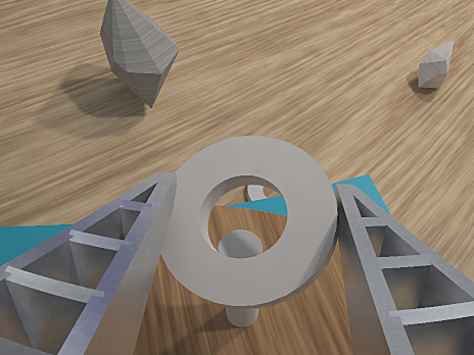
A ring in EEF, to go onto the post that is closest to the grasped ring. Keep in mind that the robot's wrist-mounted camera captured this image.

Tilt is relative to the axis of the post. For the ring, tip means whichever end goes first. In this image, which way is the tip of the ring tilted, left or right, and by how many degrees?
Right, 15 degrees

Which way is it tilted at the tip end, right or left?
right

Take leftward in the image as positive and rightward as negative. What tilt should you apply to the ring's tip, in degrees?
15°

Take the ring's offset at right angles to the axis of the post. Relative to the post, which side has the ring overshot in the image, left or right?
Right

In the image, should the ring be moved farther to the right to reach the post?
No

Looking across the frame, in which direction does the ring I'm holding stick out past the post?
To the right.

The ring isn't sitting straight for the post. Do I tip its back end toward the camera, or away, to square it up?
Away
